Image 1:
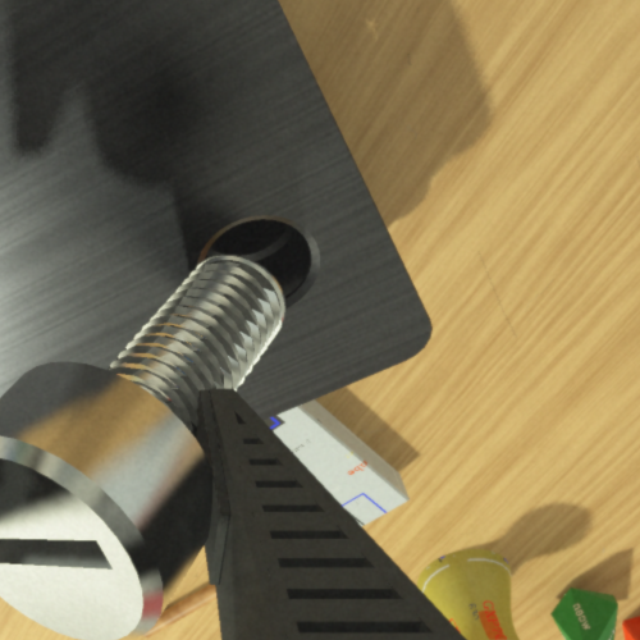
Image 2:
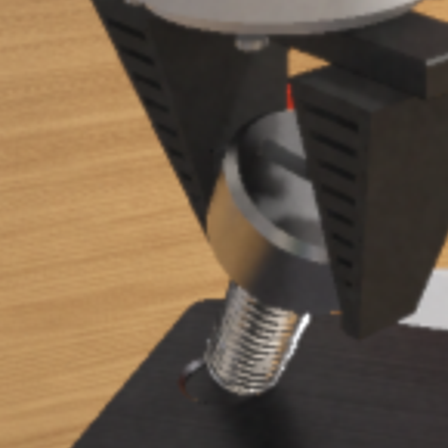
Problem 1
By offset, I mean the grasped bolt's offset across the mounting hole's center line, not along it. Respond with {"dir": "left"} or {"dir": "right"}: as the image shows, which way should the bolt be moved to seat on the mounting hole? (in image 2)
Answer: {"dir": "left"}
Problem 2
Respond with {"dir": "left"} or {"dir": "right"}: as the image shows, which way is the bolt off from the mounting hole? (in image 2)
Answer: {"dir": "right"}
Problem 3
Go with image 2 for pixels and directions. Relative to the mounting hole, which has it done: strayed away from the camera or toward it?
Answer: toward
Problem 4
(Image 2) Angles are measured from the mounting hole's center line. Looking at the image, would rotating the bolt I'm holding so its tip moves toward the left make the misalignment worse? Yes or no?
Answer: Yes
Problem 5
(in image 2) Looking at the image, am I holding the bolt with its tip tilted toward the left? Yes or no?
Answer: Yes
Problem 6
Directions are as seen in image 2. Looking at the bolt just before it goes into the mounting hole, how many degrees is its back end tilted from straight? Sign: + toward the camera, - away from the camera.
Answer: +27°
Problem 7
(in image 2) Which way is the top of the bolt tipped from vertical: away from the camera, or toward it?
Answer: toward
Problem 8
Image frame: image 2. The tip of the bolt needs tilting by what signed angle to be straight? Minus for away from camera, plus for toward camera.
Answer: +27°
